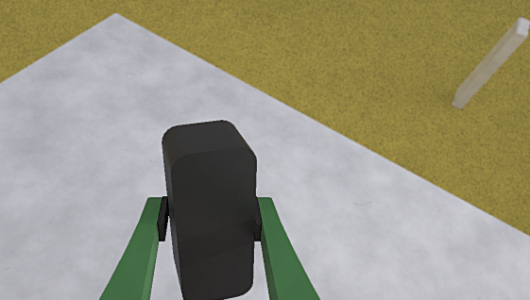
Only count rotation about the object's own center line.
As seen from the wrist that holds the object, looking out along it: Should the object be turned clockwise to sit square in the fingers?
Yes
